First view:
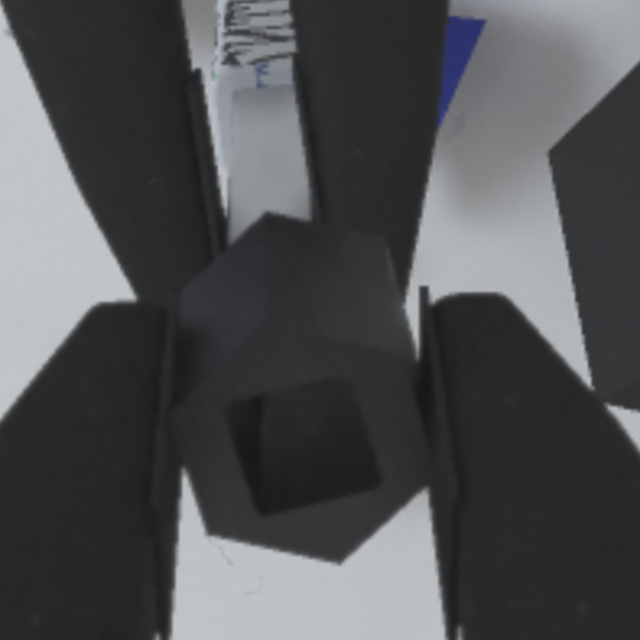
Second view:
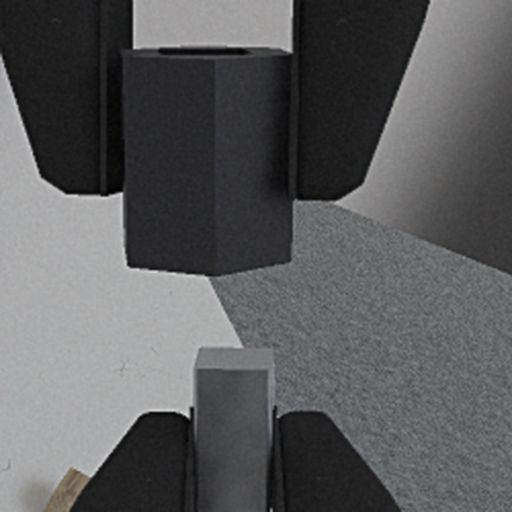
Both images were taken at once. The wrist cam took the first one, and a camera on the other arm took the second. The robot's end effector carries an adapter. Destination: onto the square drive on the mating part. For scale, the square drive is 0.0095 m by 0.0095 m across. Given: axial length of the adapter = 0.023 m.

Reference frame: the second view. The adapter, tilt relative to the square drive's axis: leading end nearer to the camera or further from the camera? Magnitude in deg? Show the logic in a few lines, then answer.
If it were straight, the adapter would be seen about 79° from end-on
It's seen about 76° from end-on
Its rear end leans 79 - 76 = 3° nearer to the camera, so its leading end points further from the camera
So: Further, 3°

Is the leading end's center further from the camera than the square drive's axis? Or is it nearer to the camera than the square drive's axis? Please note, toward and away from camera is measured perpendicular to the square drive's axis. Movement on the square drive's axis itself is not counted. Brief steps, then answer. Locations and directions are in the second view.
The second view: leading end at (205, 254), square drive at (234, 358)
The first view: leading end at (299, 317), square drive at (275, 333)
Let g be the gap along the axis, d the offset away from the second view's camera, and s the offset to the right in the second view
s ≈ -3.5 mm
In the second view it looks 11.8 mm out along the axis: 0.96 g + 0.28 d = 11.8
In the first view it looks -1.3 mm out along the axis: 0.47 g + 0.87 d + 0.14 s = -1.3
Solving: g = 14.9 mm, d = -9.0 mm
So: Nearer

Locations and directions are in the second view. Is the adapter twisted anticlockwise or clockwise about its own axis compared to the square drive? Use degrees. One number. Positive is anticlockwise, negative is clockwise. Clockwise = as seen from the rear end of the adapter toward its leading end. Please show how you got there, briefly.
Across its leading end, its midline runs from (125, 256) to (284, 251)
Matched to the square drive, that would run from (126, 253) to (285, 255)
So it's rolled about 10° anticlockwise
So: 10

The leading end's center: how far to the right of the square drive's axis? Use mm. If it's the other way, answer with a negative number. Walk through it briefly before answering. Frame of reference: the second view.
Leading end at (205, 254), square drive at (234, 358)
Gap along the axis ≈ 14.9 mm
Pushed straight on, it lands at (205, 379)
Its miss has a component of 29.2 px to the left
Scale that way ≈ 8.32 px/mm
Offset = 29.2 / 8.32 = 3.5 mm
So: -3.5

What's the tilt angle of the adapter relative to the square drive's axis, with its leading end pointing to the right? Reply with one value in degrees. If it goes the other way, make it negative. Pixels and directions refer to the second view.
0

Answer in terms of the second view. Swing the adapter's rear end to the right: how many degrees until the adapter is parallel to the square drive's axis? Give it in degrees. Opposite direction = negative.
0
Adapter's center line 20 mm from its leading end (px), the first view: (302, 428)
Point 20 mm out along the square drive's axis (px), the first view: (275, 443)
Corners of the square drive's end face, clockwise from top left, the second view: (199, 346), (273, 348), (272, 370), (193, 368)
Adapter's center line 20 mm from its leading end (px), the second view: (204, 77)
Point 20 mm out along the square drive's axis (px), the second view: (235, 198)
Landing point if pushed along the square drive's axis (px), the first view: (296, 244)

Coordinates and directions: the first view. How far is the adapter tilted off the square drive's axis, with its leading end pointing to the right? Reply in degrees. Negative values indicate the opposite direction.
0

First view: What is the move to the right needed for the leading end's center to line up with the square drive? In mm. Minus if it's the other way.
-2.2

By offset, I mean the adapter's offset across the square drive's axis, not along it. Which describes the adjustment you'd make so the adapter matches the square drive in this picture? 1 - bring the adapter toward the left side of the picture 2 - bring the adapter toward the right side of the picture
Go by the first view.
1
